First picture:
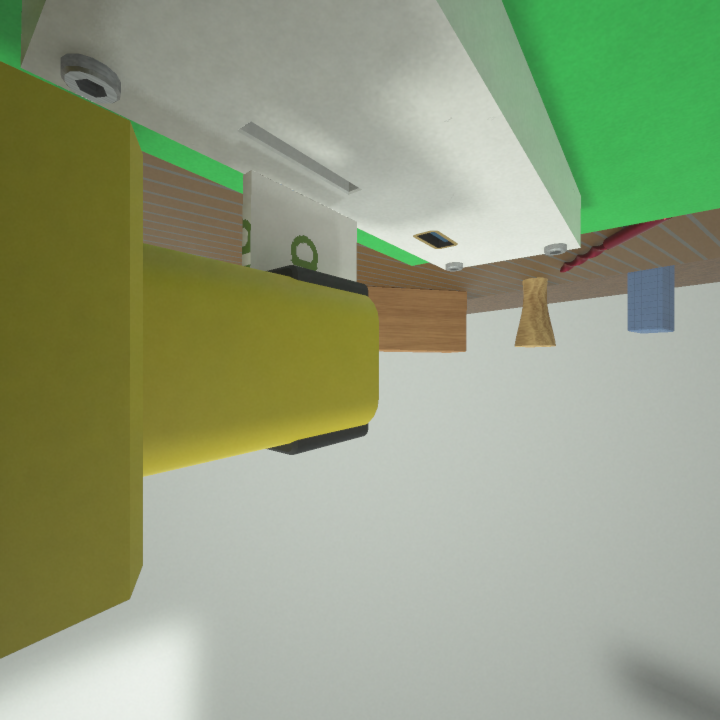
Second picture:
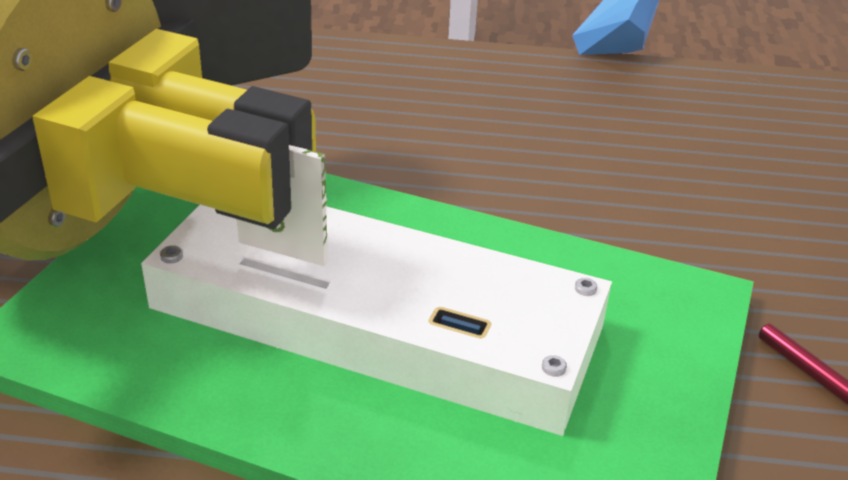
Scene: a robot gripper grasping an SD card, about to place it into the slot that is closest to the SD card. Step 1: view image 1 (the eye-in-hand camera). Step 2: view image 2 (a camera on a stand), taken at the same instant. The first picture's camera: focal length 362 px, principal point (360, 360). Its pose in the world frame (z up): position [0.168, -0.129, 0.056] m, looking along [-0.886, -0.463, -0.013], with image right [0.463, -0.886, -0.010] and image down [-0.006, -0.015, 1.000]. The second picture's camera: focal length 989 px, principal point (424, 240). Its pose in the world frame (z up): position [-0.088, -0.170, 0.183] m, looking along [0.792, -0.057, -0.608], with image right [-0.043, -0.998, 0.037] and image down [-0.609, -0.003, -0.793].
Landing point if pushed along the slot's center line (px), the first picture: (308, 164)
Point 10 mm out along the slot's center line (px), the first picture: (307, 222)
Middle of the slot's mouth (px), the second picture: (284, 272)
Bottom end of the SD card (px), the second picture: (283, 252)
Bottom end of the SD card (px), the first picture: (308, 200)
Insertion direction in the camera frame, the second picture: [-0.04, 0.79, 0.61]
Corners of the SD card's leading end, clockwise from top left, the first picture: (243, 173), (251, 168), (356, 221), (348, 223)
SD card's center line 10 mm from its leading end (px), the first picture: (307, 258)
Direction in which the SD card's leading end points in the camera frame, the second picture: [-0.04, 0.79, 0.61]
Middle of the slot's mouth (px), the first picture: (308, 164)
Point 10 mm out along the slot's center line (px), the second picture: (282, 241)

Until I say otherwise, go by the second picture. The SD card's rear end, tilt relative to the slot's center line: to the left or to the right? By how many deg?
0°
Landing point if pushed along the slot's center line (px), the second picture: (284, 271)
